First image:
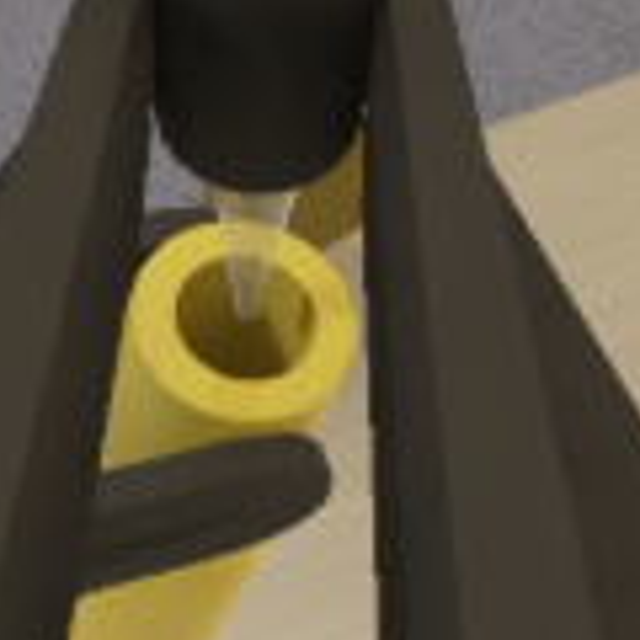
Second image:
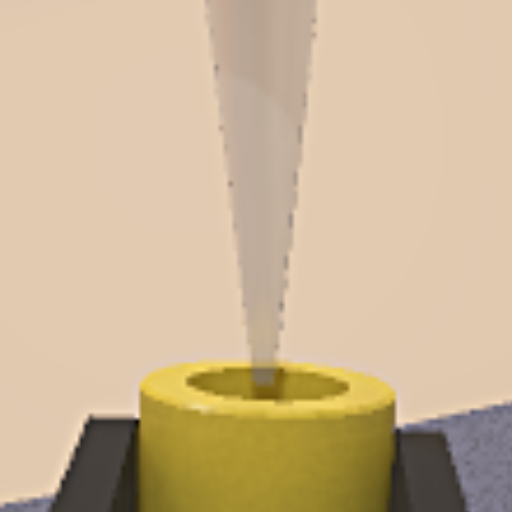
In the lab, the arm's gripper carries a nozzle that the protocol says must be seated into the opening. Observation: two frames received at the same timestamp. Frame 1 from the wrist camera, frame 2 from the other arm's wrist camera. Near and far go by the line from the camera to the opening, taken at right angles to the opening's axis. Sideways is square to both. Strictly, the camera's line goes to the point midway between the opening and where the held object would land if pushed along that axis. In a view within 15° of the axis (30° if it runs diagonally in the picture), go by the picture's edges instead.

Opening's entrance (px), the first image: (246, 317)
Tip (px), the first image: (246, 311)
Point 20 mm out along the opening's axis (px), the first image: (296, 194)
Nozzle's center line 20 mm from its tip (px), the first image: (254, 188)
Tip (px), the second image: (263, 380)
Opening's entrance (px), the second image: (268, 383)
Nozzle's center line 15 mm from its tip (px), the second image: (262, 182)
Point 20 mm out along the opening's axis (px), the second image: (280, 112)
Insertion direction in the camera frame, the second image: [-0.04, 1.00, 0.07]
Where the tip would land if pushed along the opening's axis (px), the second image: (263, 383)
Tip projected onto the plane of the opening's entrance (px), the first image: (245, 313)
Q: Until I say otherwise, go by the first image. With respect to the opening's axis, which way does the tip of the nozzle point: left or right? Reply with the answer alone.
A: Right
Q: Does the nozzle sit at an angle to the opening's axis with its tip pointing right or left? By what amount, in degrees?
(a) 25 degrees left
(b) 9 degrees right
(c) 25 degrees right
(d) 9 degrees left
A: b
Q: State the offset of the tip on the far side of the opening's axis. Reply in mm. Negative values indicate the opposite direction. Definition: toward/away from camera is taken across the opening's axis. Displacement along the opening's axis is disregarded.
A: 0
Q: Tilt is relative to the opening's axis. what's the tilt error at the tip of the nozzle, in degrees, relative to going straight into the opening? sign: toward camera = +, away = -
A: -3°
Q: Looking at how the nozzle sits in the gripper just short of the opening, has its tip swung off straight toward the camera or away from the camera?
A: Its tip has swung 3° away from the camera.
